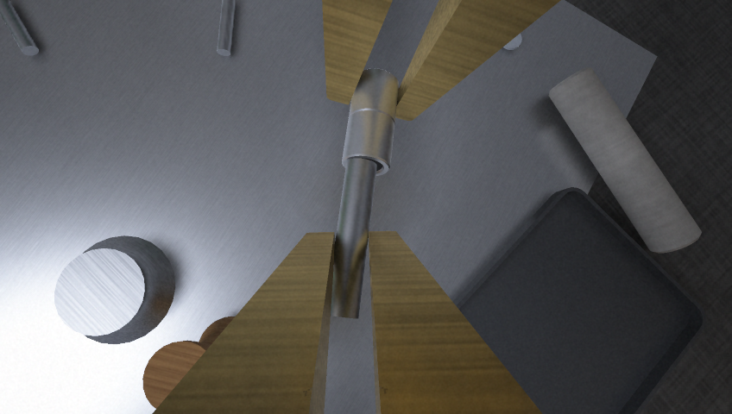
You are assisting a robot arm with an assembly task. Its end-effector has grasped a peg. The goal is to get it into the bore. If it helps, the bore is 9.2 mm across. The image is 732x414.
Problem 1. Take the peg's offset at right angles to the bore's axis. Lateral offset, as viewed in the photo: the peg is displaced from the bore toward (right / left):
Left

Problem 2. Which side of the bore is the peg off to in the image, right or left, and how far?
Left, 1 mm

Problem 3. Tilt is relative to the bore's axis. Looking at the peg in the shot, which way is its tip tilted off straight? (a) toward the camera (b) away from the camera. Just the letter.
a

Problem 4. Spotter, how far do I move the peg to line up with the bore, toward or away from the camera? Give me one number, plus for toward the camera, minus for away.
-2 mm
